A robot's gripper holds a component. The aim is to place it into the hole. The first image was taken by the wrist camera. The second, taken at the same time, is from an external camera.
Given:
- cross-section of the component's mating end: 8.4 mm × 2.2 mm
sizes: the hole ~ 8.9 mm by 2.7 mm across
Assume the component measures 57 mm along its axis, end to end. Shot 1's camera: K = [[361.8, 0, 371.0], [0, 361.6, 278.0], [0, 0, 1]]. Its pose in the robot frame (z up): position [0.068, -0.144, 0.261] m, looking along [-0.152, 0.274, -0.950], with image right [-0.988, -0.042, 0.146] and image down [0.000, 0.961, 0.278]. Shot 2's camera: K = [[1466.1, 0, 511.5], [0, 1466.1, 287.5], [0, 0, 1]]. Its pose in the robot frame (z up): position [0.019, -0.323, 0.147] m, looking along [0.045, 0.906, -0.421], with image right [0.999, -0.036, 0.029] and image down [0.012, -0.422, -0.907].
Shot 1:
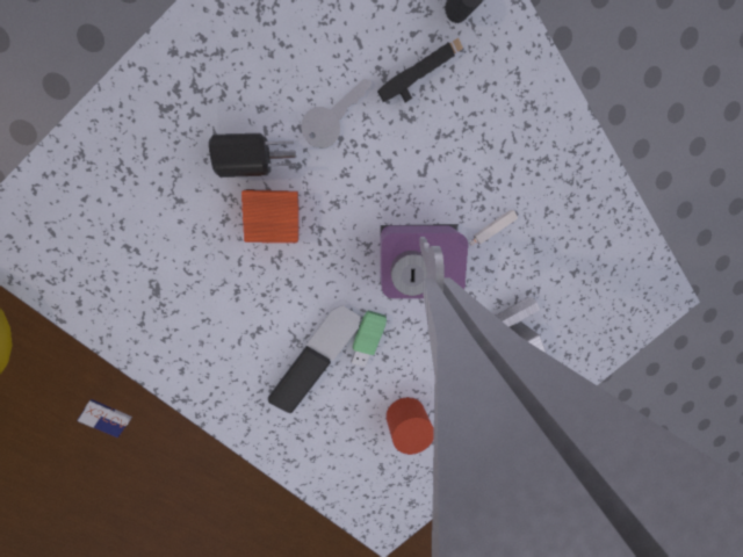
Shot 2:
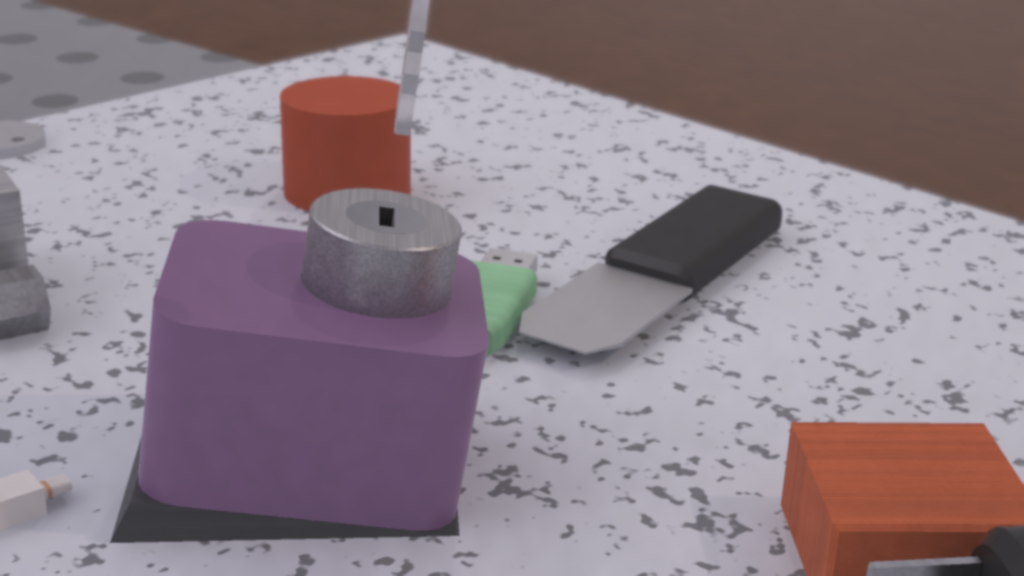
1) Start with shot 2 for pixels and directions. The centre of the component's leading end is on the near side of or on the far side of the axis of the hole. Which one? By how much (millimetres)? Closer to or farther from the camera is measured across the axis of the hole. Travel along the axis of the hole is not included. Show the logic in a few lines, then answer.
Shot 2: tip at (402, 133), hole at (386, 217)
Shot 1: tip at (421, 239), hole at (412, 275)
Let g be the gap along the axis, d the offset away from shot 2's camera, and s the offset to the right in shot 2
s ≈ 0.4 mm
In shot 2 it looks 12.8 mm out along the axis: 0.93 g + 0.37 d = 12.8
In shot 1 it looks -16.4 mm out along the axis: 0.29 g + 0.86 d - 0.42 s = -16.4
Solving: g = 24.6 mm, d = -27.2 mm
Answer: near side, 27.2 mm
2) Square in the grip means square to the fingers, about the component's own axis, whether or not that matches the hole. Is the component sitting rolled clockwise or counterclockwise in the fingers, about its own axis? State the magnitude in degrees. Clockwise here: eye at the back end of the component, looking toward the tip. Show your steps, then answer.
Across its tip, its midline runs from (394, 132) to (409, 134)
Square in the fingers, that would run from (394, 132) to (409, 134)
So it's rolled about 0°
Answer: 0°
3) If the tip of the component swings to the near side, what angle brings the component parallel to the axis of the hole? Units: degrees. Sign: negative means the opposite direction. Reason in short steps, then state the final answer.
If it were straight, the component would be seen about 71° from end-on
It's seen about 82° from end-on
Its back end leans 82 - 71 = 11° to the far side, so its tip points to the near side
Answer: -11
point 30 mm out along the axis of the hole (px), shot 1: (418, 290)
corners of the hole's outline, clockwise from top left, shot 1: (410, 268), (415, 268), (414, 282), (410, 282)
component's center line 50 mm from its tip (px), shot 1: (436, 282)
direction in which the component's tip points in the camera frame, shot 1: [0.00, -0.45, 0.89]
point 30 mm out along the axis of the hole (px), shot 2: (412, 51)
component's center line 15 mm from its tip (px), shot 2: (416, 33)
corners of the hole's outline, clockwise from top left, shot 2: (379, 206), (394, 208), (394, 227), (378, 225)
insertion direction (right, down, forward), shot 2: [-0.17, 0.90, 0.40]
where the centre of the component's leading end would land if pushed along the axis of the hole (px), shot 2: (379, 282)
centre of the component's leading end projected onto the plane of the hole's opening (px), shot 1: (416, 232)
